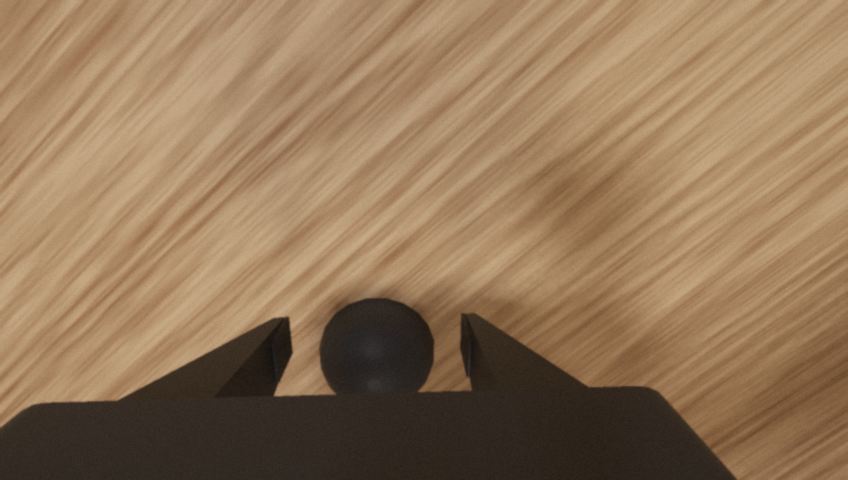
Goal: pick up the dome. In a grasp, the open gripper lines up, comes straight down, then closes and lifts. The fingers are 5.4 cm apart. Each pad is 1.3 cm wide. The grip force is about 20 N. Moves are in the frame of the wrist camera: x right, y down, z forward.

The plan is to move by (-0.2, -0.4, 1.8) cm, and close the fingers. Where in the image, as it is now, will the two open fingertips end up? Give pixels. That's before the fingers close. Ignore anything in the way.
(300, 312) and (449, 309)

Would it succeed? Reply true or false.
false

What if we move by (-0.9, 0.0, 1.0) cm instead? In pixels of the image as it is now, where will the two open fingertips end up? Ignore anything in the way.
(273, 328) and (431, 324)

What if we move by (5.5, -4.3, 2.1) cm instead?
(459, 203) and (603, 202)

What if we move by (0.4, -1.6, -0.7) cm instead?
(295, 286) and (473, 282)

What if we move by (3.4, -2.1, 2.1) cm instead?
(400, 265) and (546, 262)

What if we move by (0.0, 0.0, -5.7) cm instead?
(198, 401) and (485, 393)
